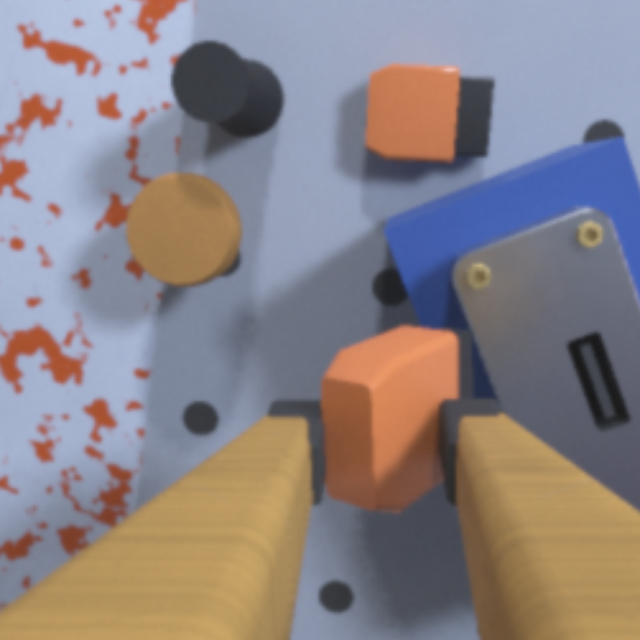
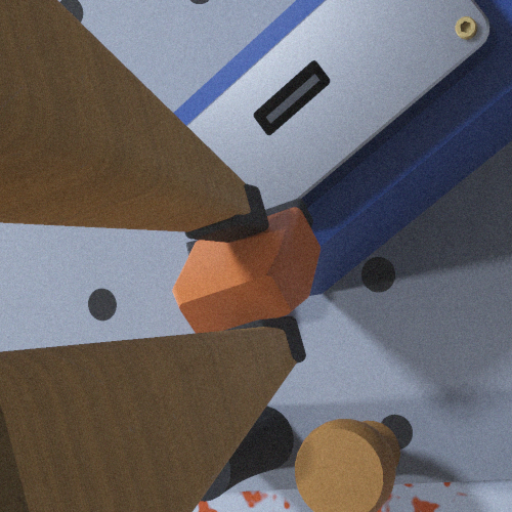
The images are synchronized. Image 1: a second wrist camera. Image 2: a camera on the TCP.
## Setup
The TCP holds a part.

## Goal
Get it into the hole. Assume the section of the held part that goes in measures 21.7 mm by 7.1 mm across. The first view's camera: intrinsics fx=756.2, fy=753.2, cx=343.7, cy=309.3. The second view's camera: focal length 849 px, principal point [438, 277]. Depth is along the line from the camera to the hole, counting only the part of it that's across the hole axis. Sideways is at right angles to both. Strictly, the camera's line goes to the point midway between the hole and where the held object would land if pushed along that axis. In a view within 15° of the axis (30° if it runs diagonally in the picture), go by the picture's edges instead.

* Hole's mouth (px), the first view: [598, 382]
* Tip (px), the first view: [456, 383]
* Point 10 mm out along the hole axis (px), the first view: [611, 395]
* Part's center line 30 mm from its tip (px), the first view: [365, 433]
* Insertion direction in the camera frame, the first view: [0.08, -0.18, 0.98]
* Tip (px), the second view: [266, 224]
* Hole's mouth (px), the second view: [291, 98]
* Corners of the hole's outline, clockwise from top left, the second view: [251, 114], [314, 58], [332, 81], [268, 137]
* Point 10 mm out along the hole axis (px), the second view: [274, 91]
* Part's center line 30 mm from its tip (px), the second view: [239, 295]
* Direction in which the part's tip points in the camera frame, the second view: [0.01, -0.54, 0.84]
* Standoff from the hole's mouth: 23.0 mm
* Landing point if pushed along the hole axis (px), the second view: [304, 226]
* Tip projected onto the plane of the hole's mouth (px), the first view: [449, 355]
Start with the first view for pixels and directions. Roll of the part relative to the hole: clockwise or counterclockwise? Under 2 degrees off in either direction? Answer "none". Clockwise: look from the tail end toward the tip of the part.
Clockwise
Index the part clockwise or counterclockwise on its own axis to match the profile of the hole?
Counterclockwise
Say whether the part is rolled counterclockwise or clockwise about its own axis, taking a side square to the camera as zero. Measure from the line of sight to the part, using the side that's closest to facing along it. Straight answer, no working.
Clockwise
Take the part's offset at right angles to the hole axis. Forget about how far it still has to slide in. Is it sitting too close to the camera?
Yes
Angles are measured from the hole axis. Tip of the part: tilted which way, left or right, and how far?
29° to the right
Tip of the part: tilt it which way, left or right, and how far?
29° to the left
